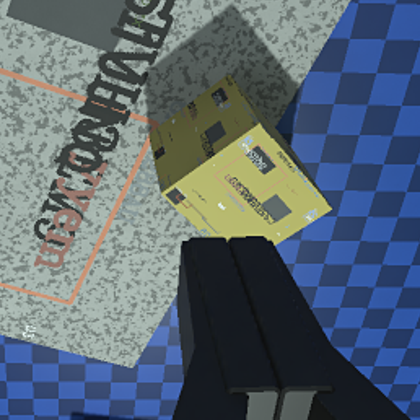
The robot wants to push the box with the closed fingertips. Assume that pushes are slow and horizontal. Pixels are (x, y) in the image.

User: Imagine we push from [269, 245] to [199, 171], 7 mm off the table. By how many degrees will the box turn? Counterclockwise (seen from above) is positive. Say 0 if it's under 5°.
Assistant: -44
